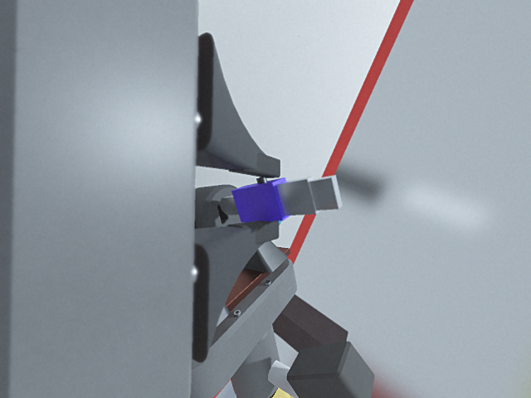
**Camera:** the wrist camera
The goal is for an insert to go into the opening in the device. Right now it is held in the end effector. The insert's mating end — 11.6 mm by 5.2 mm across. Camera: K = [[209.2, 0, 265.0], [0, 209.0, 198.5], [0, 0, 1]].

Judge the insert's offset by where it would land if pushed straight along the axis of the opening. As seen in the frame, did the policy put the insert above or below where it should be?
Above

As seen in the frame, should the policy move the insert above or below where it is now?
Below

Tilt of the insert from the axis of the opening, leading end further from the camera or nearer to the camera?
Further

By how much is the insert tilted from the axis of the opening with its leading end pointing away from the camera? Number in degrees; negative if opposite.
5

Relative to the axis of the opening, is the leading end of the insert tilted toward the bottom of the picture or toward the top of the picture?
Down

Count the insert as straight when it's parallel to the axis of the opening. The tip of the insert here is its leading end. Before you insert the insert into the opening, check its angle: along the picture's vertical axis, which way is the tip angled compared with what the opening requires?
Down

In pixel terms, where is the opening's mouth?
(223,213)

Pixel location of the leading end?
(221,206)

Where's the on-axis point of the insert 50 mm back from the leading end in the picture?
(285,198)

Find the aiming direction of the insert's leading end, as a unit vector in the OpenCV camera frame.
[-0.74, 0.10, 0.67]

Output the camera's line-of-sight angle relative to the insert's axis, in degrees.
36°

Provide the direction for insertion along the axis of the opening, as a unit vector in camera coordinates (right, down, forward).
[-0.79, 0.04, 0.61]

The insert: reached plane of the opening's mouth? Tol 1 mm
Yes

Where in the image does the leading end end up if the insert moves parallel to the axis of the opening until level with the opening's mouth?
(221,206)
